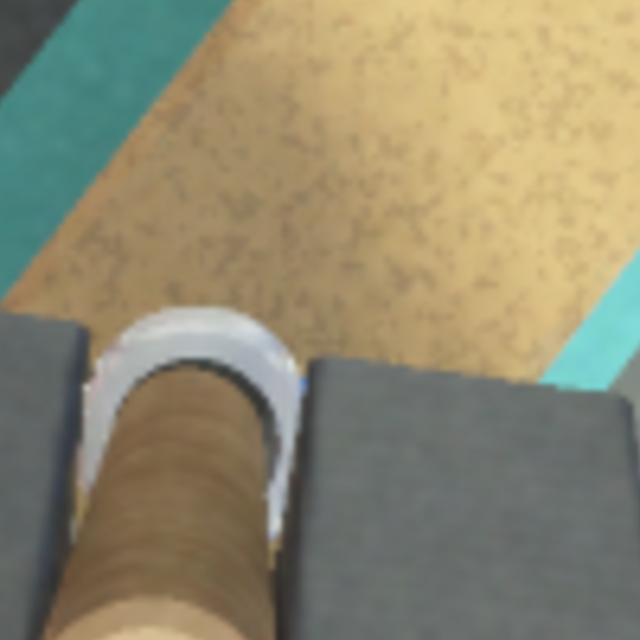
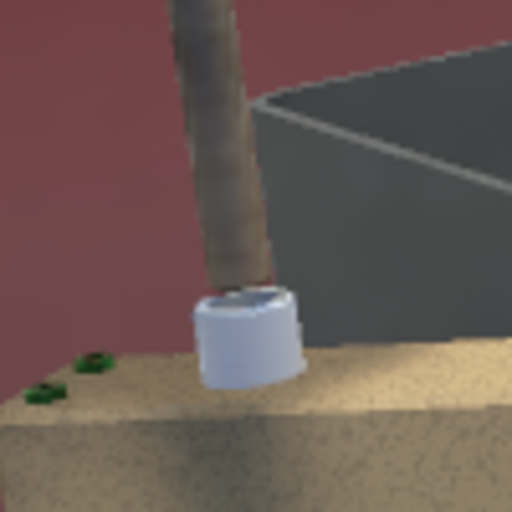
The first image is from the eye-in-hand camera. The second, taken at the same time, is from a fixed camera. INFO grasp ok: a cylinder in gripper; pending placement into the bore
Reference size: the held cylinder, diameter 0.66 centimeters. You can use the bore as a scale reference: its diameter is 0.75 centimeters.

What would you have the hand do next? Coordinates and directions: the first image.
It's lined up and straight, so guide it straight in.
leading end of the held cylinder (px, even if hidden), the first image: x=187, y=445
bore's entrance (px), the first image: x=194, y=444
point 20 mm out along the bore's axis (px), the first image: x=190, y=510
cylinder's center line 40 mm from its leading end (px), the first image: x=166, y=604
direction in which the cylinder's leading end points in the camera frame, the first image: [0.01, 0.11, 0.99]
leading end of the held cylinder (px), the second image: x=241, y=285
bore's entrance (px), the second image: x=242, y=300
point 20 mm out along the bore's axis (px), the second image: x=215, y=113
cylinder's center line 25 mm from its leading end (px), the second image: x=206, y=51
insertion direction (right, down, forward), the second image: [0.11, 0.98, 0.16]
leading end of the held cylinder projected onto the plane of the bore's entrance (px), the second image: x=243, y=299
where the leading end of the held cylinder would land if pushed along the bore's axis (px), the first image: x=187, y=441
